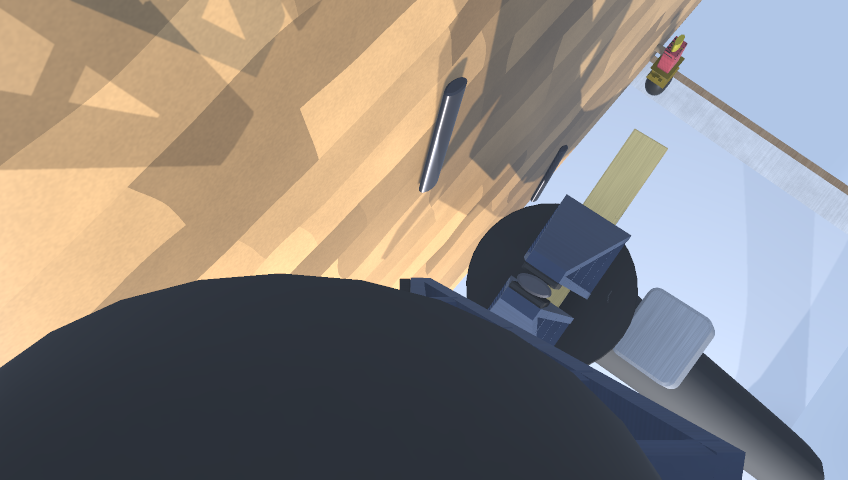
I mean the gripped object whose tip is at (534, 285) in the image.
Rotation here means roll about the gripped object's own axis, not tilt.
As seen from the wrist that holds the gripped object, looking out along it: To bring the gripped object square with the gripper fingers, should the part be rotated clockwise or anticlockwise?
Anticlockwise
